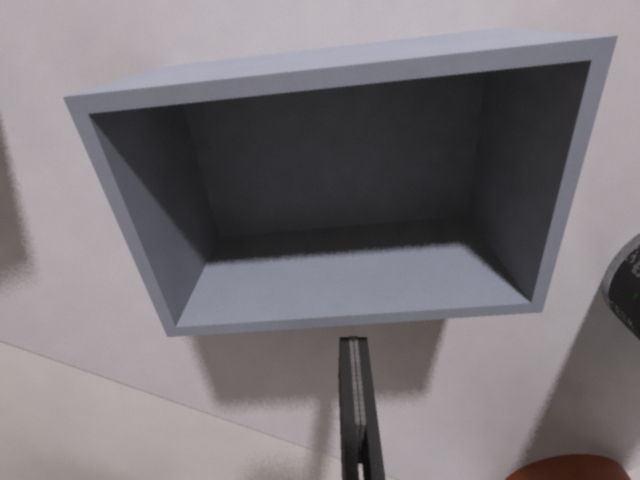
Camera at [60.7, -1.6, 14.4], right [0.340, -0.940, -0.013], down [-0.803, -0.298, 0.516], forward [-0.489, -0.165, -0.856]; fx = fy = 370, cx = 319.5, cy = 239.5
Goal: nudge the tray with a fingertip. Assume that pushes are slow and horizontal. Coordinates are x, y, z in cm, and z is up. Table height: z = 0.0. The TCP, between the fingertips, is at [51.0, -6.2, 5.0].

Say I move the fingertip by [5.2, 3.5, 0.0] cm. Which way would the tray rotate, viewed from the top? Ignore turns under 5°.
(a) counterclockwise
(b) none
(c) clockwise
c

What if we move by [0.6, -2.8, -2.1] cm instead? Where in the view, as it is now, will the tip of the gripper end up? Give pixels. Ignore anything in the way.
[416, 323]

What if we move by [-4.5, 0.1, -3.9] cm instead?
[311, 352]
